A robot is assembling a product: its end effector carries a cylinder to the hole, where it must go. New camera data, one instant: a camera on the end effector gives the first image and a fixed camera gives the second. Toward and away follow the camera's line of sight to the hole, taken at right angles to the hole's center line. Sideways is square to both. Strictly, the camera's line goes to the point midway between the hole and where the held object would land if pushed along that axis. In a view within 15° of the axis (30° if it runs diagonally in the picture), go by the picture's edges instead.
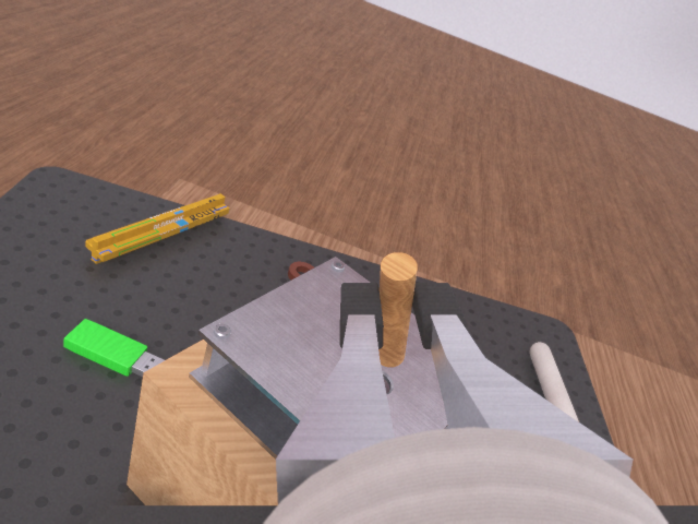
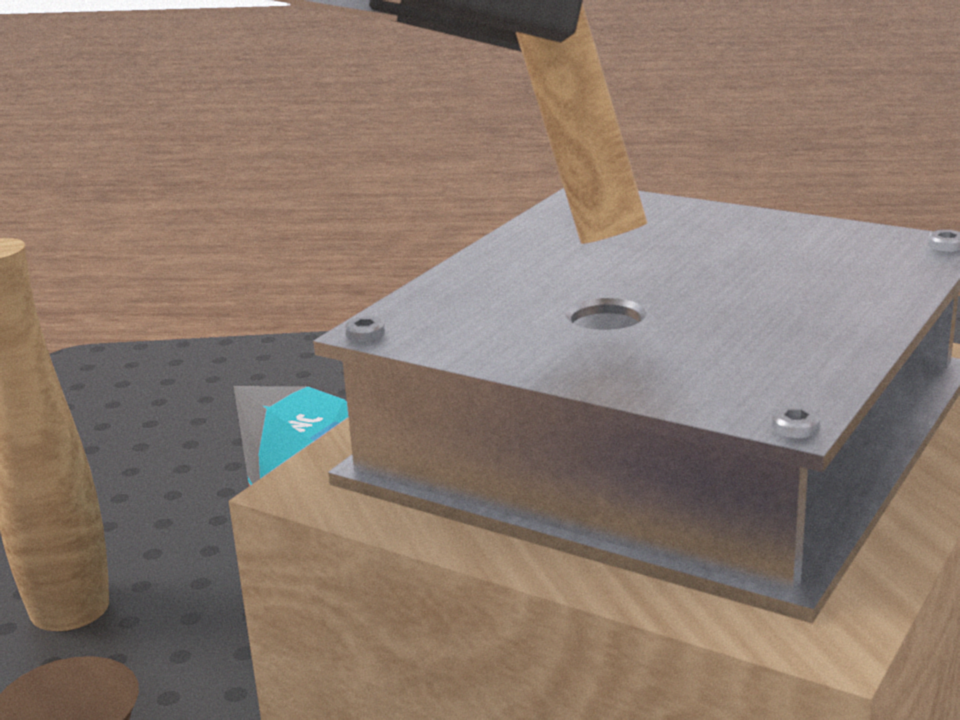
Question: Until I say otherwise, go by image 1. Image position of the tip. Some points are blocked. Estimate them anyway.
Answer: [389, 354]
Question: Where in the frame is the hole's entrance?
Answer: [377, 381]
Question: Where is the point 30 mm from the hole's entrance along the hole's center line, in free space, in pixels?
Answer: [408, 321]
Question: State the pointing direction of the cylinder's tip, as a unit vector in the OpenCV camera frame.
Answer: [0.00, 0.64, 0.77]
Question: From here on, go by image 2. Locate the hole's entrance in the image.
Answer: [605, 313]
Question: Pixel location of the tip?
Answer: [614, 233]
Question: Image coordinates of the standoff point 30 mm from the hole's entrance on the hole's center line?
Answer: [603, 118]
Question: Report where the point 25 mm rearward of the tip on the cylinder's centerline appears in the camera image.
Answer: [564, 67]
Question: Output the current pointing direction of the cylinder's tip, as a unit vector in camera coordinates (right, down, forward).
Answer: [0.30, 0.94, 0.15]
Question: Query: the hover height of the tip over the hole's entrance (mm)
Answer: 12.7 mm
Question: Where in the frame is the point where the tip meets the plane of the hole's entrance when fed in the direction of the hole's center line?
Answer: [614, 312]
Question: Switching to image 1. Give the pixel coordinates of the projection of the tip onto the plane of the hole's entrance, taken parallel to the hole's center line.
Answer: [377, 378]
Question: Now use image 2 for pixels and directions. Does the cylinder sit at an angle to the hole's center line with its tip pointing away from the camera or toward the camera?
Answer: Toward
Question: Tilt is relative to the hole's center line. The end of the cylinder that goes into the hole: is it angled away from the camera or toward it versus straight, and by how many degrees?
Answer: Toward the camera, 15°
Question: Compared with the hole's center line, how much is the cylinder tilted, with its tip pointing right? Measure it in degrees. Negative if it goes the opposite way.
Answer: 16
